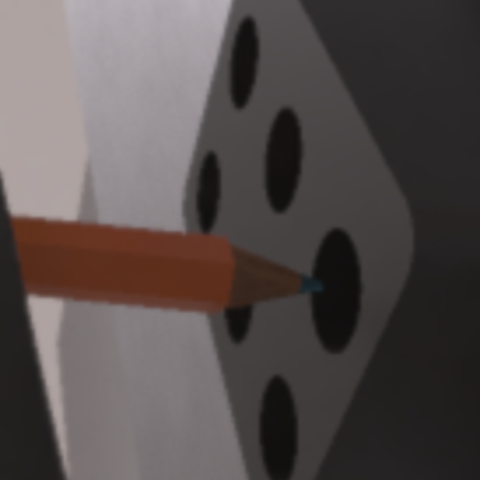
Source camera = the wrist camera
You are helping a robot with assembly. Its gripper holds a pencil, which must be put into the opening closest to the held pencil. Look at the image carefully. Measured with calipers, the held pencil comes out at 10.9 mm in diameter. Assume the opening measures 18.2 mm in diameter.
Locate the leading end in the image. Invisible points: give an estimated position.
[320, 285]
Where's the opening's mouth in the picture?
[334, 290]
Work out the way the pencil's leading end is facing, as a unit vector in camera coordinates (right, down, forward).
[0.99, 0.10, 0.06]
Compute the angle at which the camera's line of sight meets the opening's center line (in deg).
67.7
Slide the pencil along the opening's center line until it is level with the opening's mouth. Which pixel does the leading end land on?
[350, 287]
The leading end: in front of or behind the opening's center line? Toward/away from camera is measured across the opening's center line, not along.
in front
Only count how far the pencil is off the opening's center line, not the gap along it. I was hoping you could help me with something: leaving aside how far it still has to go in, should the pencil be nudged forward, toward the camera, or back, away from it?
back
